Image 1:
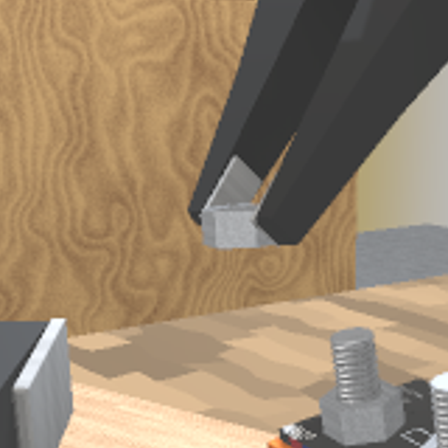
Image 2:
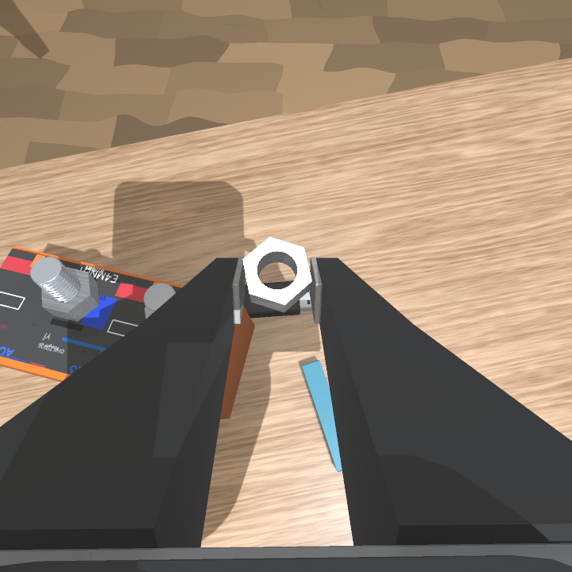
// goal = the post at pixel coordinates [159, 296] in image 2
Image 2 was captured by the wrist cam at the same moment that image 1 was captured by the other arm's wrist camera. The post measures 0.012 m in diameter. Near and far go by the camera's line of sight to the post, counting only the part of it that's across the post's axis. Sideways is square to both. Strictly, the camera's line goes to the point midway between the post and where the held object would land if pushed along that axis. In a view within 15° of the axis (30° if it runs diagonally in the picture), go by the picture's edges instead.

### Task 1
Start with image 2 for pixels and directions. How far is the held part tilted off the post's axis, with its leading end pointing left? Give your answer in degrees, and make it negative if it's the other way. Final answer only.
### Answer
-2
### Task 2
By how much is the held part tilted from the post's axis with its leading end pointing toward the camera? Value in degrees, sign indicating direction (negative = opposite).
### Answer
-10
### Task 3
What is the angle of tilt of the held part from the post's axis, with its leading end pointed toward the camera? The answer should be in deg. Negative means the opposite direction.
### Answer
-10
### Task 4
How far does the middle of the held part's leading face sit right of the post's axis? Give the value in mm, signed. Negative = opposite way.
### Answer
40
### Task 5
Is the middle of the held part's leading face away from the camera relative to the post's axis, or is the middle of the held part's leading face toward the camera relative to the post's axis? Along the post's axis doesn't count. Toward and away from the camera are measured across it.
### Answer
toward
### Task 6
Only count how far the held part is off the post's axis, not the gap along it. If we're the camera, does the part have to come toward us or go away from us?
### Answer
away from us
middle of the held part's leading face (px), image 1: [241, 244]
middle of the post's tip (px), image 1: [351, 334]
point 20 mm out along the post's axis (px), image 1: [341, 260]
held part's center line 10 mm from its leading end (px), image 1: [239, 208]
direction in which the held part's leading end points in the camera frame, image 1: [0.03, 0.97, 0.25]
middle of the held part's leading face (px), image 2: [277, 280]
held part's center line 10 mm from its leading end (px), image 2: [277, 270]
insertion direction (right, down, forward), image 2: [0.00, 0.45, 0.90]
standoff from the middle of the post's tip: 19 mm
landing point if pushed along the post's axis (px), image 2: [278, 304]
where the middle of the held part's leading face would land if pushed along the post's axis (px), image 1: [252, 308]
